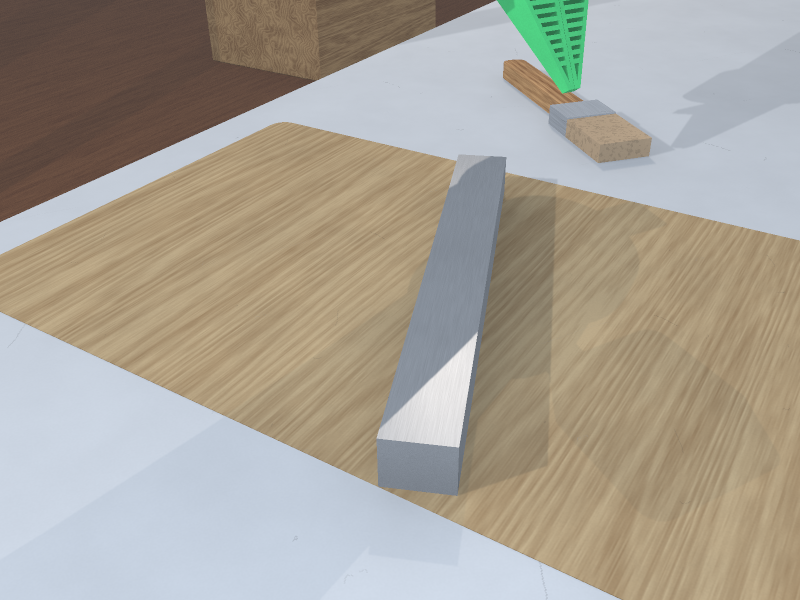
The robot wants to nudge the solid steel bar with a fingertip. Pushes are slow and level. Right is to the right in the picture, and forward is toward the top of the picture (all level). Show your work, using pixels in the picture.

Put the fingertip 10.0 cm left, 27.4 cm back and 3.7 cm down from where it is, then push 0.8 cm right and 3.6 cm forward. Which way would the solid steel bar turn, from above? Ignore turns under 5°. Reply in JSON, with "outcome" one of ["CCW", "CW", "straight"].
Center of mass: [458, 281]
Path: [384, 512] to [409, 430]
The line of the push goes through the center of mass.
That leaves almost no lever to turn it.
Answer: {"outcome": "straight"}
